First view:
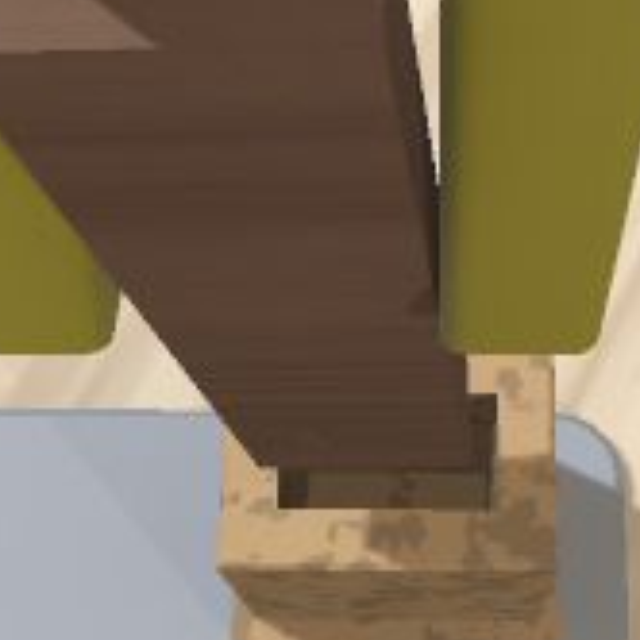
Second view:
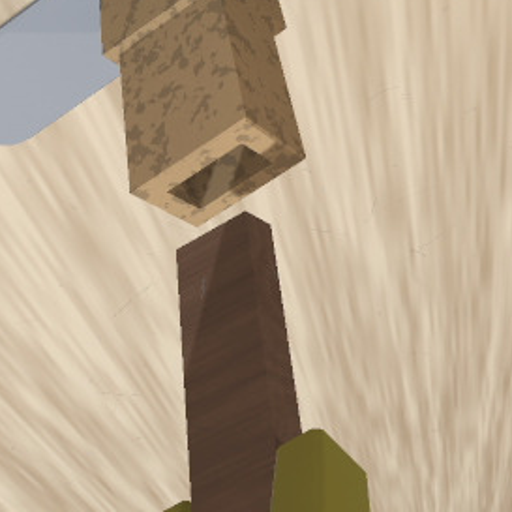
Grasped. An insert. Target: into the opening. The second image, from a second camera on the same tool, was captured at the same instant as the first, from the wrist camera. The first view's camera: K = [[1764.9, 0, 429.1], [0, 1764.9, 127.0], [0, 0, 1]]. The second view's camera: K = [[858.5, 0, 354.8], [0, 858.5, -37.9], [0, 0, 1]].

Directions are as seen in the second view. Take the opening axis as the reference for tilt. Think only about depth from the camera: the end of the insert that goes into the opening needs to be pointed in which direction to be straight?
Away from the camera

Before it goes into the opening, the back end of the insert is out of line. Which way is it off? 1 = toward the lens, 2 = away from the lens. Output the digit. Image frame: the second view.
2

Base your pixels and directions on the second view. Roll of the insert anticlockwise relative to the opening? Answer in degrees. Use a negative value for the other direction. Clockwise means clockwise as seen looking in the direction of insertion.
0

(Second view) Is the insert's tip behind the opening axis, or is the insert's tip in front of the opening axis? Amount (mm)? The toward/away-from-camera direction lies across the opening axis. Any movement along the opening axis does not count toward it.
Behind, 0.7 mm

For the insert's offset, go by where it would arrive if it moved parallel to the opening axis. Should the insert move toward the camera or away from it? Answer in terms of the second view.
toward

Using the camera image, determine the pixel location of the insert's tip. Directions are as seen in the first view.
(365, 419)

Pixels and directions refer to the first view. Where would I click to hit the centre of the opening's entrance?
(388, 450)

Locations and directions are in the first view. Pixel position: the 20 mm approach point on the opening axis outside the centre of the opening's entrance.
(381, 380)

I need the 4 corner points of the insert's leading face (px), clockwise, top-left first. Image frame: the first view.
(263, 373), (469, 369), (469, 466), (259, 469)

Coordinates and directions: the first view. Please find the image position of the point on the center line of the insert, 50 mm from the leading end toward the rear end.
(233, 114)

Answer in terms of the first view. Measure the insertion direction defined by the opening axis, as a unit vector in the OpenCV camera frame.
[0.00, 0.37, 0.93]

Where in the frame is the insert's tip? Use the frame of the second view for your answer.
(223, 237)

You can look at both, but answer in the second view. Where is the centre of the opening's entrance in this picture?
(220, 177)

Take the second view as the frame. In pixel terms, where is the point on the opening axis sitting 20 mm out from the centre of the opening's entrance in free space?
(240, 295)

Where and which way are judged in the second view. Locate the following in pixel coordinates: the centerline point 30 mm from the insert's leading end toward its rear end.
(246, 456)

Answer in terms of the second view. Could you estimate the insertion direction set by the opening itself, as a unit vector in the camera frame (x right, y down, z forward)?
[-0.26, -0.64, 0.72]

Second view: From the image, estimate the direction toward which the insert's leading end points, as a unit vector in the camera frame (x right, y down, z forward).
[-0.20, -0.67, 0.71]

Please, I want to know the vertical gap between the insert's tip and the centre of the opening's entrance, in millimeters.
10.0 mm

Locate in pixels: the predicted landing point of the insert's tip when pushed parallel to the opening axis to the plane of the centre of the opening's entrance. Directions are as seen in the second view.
(214, 181)

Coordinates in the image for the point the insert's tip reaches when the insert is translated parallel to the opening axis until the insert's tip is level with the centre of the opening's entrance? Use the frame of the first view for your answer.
(370, 451)

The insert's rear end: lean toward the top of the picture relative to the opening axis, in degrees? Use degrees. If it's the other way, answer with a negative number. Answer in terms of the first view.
0

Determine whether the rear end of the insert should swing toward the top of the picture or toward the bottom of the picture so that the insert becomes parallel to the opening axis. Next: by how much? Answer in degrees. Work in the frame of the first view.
0°

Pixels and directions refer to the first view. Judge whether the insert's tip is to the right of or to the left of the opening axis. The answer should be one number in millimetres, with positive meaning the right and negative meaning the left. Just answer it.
-1.3
